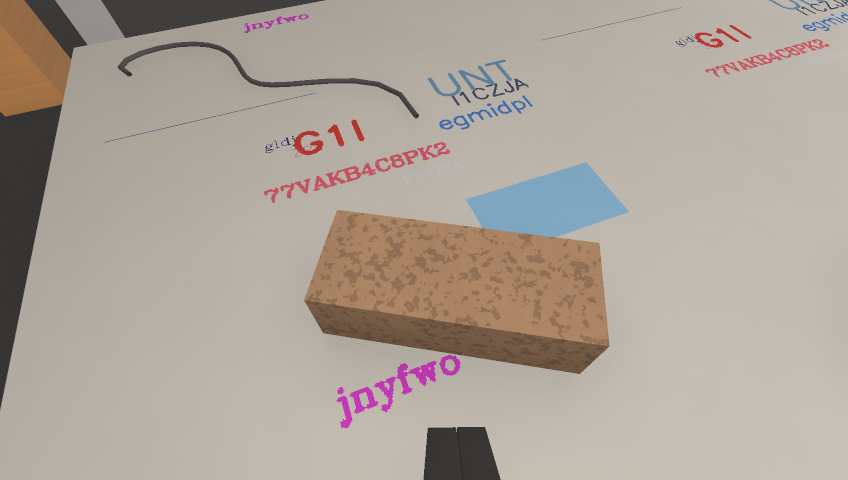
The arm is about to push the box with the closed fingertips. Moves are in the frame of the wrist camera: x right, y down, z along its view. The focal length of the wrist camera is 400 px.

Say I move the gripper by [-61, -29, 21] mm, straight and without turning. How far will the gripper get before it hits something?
All the way

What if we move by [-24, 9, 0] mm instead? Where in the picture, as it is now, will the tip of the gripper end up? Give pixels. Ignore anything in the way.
[386, 467]

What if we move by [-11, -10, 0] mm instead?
[425, 411]

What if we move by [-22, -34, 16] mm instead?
[397, 332]

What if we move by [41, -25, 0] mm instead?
[572, 370]

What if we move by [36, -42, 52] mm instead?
[521, 299]
